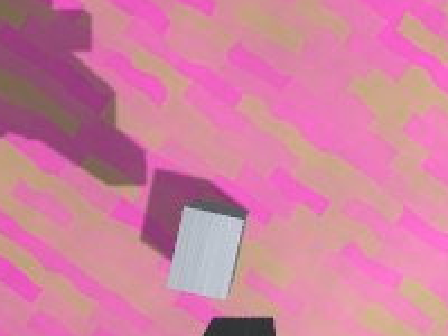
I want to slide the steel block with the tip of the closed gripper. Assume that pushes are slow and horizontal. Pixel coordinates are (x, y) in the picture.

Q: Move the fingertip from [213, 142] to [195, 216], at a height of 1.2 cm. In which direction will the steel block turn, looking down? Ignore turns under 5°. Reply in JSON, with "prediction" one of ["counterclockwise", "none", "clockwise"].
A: {"prediction": "counterclockwise"}
